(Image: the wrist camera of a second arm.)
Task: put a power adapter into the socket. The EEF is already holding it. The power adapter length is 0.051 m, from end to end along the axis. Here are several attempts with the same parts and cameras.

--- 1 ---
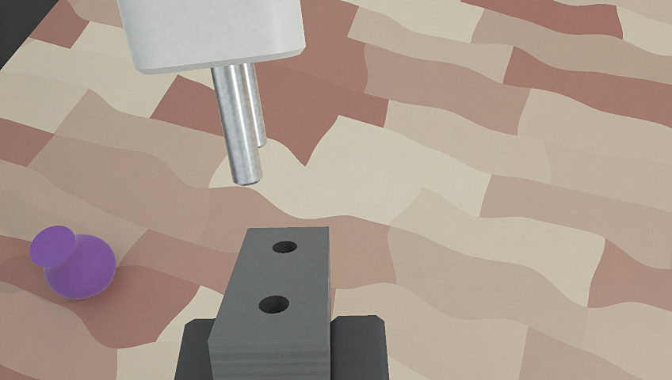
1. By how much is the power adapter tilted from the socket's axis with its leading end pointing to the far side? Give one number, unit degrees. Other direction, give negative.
-2
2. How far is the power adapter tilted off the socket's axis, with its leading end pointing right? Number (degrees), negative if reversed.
5
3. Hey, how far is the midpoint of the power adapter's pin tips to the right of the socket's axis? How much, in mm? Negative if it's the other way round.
-3.1
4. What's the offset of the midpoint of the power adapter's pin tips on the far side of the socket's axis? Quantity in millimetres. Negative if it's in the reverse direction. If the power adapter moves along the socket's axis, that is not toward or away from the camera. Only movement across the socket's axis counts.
0.7
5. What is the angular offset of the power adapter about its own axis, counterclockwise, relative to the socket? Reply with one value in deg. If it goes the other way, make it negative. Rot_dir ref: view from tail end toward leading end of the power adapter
5
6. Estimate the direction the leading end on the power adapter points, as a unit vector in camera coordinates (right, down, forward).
[0.11, 0.93, 0.36]
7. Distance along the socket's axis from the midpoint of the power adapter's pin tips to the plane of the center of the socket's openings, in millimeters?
20.8 mm

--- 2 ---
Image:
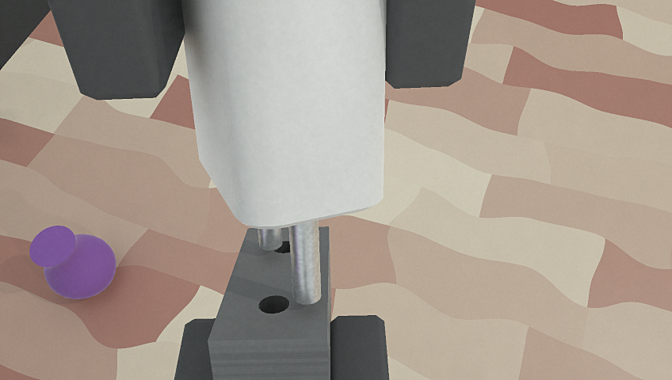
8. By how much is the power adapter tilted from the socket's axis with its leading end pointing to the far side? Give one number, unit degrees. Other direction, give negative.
0
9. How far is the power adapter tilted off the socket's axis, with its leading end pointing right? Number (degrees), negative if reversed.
0
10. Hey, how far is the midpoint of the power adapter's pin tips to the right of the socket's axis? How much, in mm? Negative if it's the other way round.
1.3
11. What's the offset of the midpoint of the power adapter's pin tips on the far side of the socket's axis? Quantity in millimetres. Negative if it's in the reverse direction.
-1.8
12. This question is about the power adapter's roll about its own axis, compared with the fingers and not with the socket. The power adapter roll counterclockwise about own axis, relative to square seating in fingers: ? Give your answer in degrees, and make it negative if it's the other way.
19
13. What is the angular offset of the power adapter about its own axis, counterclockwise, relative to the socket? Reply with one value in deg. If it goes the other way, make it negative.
24
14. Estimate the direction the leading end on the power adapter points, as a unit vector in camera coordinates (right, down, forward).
[0.02, 0.93, 0.38]
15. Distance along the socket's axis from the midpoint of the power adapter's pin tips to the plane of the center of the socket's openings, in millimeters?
1.4 mm

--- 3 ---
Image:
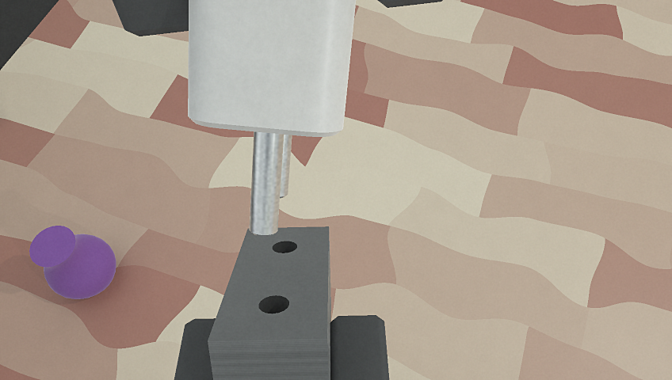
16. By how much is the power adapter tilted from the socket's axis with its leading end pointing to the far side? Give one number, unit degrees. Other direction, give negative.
-4
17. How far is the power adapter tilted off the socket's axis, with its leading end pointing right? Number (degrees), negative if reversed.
-7
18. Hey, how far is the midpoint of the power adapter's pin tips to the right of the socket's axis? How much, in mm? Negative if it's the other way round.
-0.8
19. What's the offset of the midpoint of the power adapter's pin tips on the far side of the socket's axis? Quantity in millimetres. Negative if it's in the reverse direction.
2.3
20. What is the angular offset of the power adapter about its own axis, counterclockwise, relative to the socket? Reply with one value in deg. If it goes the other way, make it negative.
0
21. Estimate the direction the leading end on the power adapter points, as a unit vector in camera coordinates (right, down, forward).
[-0.09, 0.95, 0.29]
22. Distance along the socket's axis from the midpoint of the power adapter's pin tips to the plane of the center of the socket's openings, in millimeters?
10.9 mm

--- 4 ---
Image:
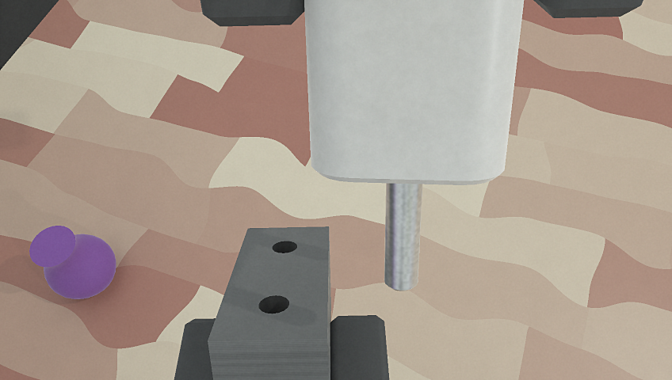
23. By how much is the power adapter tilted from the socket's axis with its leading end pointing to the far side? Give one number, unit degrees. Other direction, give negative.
0
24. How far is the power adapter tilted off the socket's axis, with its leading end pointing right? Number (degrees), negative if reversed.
0
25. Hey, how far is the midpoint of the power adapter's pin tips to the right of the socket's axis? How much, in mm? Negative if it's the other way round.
19.8
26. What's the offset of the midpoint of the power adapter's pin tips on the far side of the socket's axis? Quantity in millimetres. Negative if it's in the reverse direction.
-11.2
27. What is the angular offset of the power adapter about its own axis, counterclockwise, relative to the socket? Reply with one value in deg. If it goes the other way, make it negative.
-8
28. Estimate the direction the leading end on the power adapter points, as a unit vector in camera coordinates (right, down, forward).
[0.02, 0.93, 0.38]
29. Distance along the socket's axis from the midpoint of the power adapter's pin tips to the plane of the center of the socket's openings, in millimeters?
10.4 mm

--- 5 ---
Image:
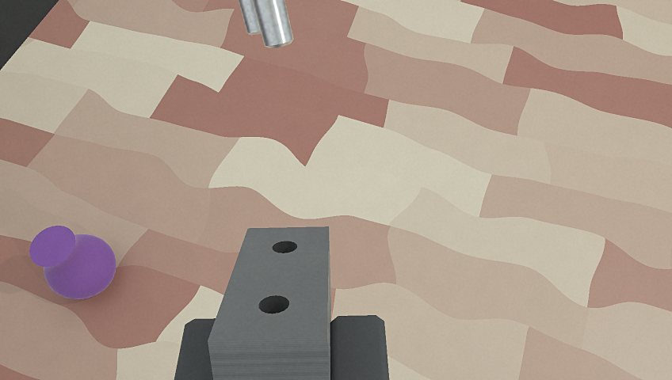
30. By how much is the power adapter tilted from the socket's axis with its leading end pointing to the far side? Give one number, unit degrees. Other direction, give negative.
3
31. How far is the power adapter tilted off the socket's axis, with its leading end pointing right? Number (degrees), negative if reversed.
11
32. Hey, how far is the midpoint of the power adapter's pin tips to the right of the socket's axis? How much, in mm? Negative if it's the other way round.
0.9
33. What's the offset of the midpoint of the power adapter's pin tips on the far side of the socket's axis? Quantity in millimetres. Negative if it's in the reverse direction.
7.3
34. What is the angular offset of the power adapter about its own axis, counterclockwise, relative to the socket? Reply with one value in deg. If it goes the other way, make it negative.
16
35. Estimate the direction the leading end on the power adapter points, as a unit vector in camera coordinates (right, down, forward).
[0.19, 0.88, 0.44]
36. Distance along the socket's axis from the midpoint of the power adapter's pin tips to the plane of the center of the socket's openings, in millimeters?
39.4 mm

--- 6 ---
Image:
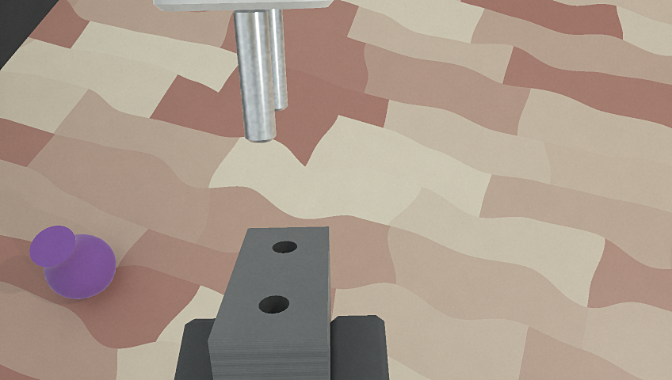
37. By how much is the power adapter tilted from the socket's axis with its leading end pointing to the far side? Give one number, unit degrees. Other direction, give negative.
0
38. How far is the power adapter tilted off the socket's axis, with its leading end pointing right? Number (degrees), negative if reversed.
0
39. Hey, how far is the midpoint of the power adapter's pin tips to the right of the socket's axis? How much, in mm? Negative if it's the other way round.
0.0
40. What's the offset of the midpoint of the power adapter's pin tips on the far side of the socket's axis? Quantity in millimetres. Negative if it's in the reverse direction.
0.0
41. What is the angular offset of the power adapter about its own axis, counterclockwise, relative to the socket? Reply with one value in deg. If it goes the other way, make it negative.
0
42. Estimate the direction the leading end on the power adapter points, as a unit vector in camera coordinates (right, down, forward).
[0.02, 0.93, 0.38]
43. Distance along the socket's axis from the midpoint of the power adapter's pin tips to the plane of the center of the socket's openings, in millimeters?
27.3 mm

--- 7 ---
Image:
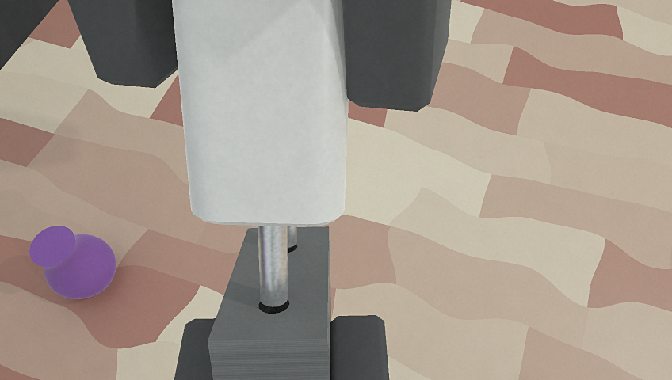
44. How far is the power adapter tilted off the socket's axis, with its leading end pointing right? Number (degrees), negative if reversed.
-3
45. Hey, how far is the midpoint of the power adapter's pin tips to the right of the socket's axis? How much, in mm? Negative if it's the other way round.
0.2
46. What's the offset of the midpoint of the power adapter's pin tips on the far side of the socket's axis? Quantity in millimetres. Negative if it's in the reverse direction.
0.0
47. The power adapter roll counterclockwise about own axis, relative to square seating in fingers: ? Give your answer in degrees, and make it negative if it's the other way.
16
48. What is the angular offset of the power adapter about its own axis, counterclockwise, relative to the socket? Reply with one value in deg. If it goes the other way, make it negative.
-1
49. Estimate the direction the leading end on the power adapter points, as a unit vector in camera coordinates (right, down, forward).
[-0.03, 0.93, 0.37]
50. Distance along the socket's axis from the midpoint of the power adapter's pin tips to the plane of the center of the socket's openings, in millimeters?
0.6 mm

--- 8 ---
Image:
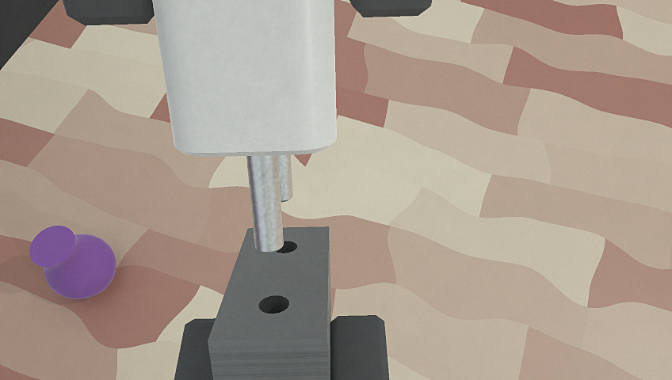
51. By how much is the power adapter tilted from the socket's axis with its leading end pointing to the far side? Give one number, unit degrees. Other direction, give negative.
0
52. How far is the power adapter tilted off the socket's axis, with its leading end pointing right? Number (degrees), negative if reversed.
0
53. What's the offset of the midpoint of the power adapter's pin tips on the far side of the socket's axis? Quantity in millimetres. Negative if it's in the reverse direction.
-0.1
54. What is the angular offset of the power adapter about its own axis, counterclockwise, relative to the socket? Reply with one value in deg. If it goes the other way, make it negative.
0
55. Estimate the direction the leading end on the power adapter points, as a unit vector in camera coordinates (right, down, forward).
[0.02, 0.93, 0.38]
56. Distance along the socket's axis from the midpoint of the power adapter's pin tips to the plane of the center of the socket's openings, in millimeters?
10.3 mm
